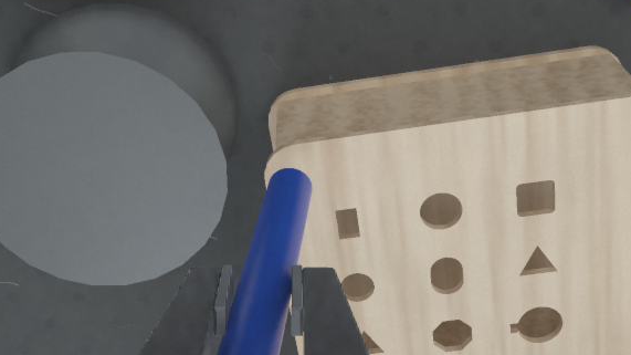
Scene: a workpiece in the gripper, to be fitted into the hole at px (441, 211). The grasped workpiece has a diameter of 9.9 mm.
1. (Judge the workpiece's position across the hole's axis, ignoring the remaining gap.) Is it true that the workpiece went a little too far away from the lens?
No
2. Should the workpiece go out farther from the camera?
Yes
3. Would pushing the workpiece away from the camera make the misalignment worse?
No
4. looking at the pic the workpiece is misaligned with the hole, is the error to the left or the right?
to the left
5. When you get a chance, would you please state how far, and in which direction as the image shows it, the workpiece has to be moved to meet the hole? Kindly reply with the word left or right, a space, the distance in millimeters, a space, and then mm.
right 33.1 mm
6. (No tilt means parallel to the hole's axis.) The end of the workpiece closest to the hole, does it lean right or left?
It leans right.
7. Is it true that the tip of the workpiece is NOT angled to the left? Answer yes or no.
yes
